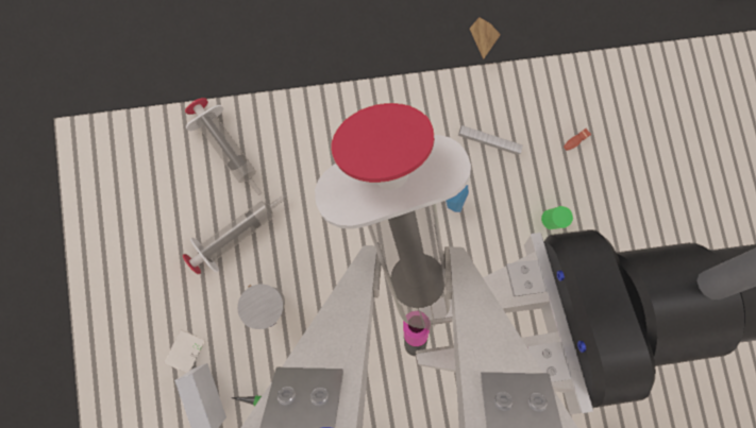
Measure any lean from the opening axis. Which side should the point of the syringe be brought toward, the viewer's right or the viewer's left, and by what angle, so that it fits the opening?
The viewer's left, 7°
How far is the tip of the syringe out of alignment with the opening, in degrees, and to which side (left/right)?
7 degrees, right
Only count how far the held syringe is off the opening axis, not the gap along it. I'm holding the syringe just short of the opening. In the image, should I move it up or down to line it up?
up
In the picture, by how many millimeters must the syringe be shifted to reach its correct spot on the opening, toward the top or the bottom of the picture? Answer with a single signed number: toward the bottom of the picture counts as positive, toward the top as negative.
-1 mm
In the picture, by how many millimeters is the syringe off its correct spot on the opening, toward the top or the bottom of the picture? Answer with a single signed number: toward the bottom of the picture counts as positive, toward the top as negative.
+1 mm
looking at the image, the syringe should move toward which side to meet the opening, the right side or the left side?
the left side
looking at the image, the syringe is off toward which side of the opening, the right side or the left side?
the right side
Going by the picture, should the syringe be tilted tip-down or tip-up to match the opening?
tip-up
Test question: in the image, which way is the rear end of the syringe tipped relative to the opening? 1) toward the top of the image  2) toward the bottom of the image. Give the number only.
1
